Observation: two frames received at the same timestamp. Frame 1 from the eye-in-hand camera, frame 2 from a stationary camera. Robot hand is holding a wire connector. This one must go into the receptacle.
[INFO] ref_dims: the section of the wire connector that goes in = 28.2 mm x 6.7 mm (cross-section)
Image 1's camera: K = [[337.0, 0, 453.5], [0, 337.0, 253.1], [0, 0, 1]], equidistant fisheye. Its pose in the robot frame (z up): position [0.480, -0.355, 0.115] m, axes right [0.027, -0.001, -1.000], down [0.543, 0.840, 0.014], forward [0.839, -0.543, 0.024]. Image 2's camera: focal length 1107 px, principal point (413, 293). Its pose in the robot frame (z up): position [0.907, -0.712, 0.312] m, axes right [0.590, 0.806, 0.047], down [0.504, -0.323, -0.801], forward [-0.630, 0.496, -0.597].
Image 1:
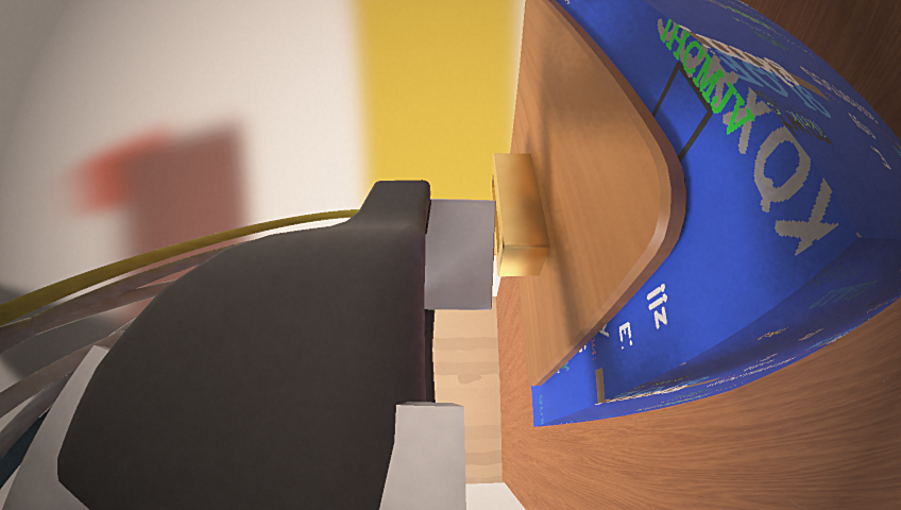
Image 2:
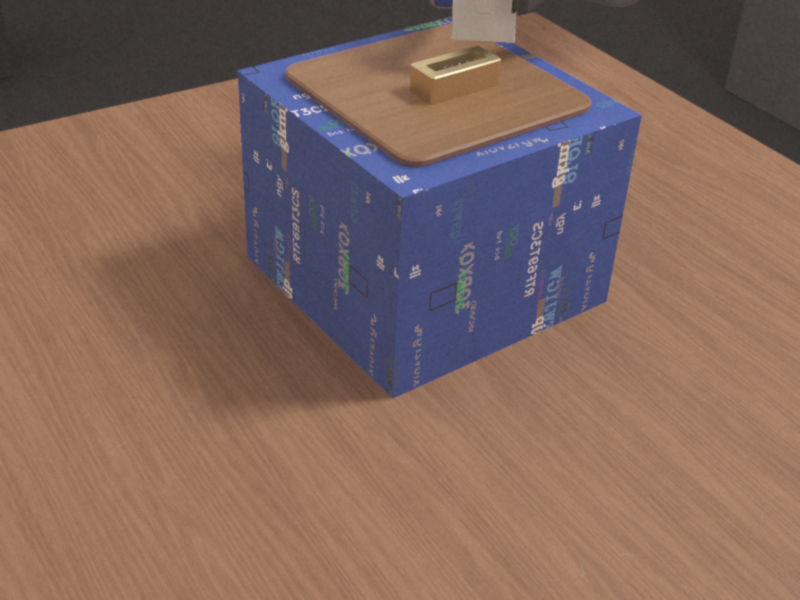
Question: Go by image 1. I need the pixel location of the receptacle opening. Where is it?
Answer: (495, 211)

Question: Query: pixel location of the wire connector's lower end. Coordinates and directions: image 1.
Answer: (492, 254)

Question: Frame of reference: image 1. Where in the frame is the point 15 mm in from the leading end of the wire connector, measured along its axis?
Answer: (434, 253)

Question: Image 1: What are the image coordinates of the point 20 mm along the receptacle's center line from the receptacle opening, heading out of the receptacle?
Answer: (431, 212)

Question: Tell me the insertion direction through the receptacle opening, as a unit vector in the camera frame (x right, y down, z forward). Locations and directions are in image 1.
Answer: [1.00, -0.01, -0.02]

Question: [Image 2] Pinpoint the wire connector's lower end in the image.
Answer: (483, 38)

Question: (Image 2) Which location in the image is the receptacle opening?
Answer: (456, 61)

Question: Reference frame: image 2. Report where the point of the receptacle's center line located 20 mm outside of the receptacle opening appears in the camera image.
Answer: (459, 17)

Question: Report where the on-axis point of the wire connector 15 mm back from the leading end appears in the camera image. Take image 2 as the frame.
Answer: (484, 6)

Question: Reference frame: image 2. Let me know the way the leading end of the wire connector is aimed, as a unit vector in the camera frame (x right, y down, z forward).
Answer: [-0.01, 0.83, 0.56]

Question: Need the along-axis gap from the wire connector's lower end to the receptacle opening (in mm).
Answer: 2.8 mm

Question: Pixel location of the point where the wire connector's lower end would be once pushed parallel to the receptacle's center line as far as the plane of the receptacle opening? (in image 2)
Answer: (482, 44)

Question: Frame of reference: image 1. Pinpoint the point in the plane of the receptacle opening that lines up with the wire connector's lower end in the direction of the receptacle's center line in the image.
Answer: (503, 254)

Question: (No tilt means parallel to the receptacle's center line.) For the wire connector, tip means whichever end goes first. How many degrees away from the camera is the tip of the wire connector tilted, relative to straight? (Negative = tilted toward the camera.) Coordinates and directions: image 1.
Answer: 2°

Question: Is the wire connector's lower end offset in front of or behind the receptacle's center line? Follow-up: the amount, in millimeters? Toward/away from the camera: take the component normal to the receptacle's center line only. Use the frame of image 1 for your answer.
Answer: In front, 18.7 mm

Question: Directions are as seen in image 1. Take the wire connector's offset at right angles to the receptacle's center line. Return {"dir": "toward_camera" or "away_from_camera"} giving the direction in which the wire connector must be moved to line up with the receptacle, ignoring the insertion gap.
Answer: {"dir": "away_from_camera"}

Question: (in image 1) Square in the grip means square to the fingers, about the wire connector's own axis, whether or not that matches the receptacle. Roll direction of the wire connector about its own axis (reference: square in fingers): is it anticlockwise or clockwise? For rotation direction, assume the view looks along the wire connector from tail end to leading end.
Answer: Anticlockwise

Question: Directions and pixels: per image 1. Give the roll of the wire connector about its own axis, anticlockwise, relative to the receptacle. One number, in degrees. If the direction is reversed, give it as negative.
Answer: -41

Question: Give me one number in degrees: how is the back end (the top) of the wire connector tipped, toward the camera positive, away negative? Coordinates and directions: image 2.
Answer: -2°
